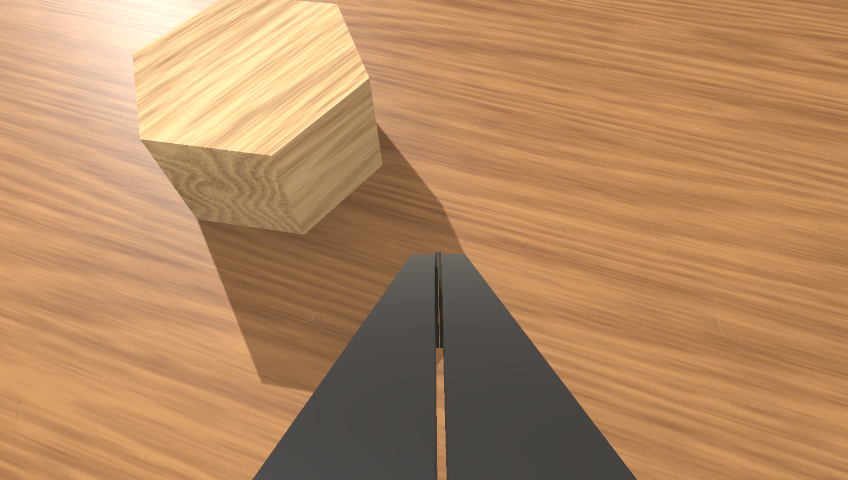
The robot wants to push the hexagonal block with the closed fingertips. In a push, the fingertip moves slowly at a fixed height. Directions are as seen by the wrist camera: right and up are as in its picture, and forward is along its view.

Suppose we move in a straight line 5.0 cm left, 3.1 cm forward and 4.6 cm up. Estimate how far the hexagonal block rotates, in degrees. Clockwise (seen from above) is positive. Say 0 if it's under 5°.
0
